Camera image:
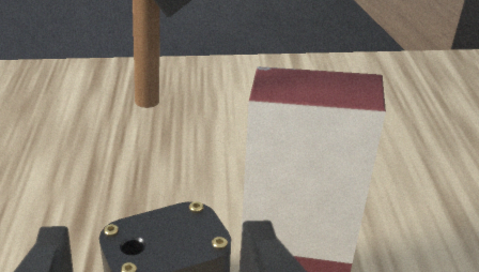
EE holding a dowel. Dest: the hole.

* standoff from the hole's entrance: 56.3 mm
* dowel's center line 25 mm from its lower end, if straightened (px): (141, 18)
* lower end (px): (147, 101)
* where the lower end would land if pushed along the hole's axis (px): (156, 242)
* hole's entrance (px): (132, 246)
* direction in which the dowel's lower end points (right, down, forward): [0.01, 0.77, 0.64]
